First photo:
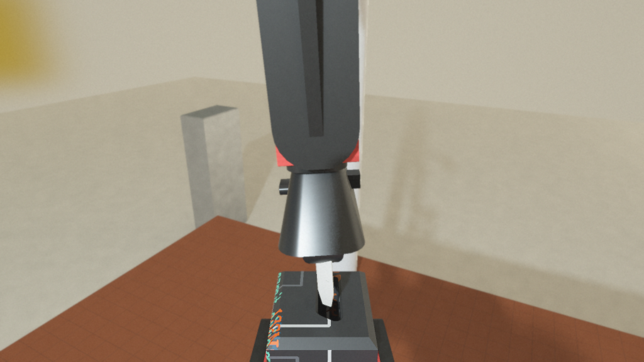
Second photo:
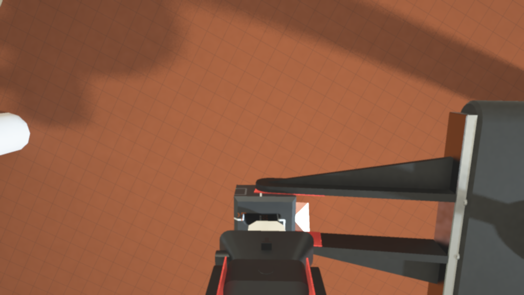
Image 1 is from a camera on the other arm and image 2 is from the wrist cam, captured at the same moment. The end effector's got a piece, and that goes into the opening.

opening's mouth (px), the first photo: (328, 295)
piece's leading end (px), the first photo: (326, 294)
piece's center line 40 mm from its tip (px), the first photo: (319, 179)
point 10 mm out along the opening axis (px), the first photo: (328, 270)
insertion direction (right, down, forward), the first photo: [0.00, 0.92, 0.38]
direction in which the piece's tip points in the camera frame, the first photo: [0.06, 0.93, 0.36]
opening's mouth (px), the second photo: (260, 219)
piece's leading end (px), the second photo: (266, 223)
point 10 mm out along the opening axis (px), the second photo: (260, 227)
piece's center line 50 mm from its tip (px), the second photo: (266, 276)
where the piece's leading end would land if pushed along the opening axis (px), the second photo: (266, 221)
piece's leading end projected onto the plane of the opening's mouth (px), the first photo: (326, 302)
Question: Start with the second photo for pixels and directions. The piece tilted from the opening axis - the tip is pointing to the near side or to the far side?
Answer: near side
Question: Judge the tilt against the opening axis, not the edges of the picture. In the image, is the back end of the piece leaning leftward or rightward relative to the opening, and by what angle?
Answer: Leftward, 2°
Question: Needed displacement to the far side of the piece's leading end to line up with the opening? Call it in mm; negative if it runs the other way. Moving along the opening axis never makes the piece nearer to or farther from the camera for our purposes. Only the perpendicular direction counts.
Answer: -1
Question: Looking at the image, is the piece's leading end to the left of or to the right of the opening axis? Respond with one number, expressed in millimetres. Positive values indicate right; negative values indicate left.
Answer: 4
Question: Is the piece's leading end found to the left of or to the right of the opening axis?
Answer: right
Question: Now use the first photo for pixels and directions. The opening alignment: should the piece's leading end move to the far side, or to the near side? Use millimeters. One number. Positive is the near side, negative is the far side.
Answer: -4
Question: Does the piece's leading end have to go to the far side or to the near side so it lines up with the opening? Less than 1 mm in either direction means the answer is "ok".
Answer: far side
